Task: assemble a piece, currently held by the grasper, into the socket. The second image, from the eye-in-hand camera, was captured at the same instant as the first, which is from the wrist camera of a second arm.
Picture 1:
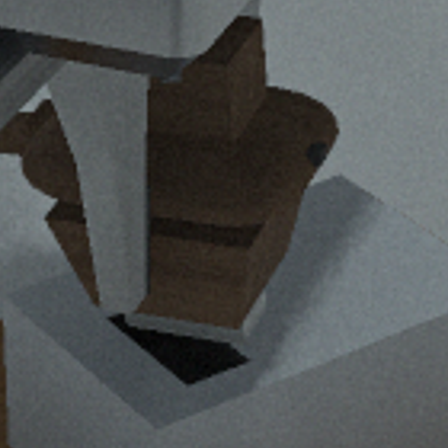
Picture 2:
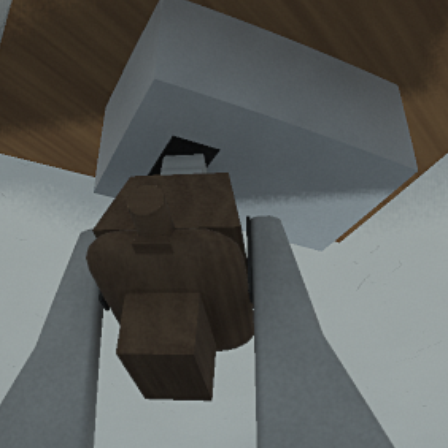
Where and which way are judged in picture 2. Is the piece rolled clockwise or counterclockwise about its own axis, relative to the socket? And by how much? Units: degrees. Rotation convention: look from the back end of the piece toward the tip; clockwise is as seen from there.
counterclockwise, 33.1°

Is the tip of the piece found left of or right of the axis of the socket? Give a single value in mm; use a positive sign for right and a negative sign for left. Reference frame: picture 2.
3

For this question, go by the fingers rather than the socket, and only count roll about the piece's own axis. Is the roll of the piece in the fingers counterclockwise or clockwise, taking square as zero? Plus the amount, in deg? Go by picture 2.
clockwise, 0.1°

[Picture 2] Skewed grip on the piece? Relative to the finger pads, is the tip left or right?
right

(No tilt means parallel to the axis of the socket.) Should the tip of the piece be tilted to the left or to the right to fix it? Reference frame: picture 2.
The tip should be tilted to the left.

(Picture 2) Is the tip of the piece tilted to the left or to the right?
The tip is tilted to the right.

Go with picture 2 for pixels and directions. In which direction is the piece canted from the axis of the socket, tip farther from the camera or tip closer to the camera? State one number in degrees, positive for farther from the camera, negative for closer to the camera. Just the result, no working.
3.3

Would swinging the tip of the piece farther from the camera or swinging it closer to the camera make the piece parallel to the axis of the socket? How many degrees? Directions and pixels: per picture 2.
closer, 3.3°
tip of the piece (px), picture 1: (195, 319)
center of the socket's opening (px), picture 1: (177, 339)
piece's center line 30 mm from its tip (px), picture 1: (175, 109)
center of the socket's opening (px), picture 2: (177, 169)
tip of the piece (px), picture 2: (191, 181)
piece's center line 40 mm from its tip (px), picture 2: (167, 379)
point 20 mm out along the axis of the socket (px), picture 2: (173, 261)
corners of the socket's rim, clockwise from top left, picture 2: (174, 138), (216, 150), (181, 198), (142, 187)
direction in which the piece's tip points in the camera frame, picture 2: [0.06, -0.83, 0.55]
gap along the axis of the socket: 2 mm
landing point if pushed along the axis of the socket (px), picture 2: (191, 173)
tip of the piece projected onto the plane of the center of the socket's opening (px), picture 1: (195, 332)

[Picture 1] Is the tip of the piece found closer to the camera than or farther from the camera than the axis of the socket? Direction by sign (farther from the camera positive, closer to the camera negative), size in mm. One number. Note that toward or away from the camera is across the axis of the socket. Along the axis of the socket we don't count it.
2

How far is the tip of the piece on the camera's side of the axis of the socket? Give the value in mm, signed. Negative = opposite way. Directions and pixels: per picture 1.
-2
